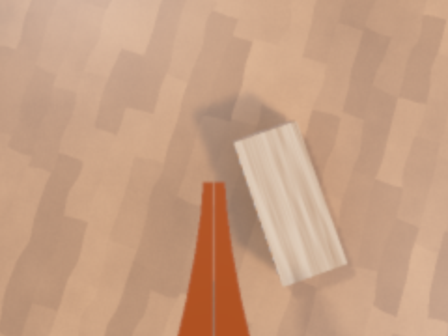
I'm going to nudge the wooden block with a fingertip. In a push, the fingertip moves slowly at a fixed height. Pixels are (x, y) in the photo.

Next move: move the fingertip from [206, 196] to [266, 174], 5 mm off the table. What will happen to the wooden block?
It slides, and turns clockwise by about 20° (seen from above).
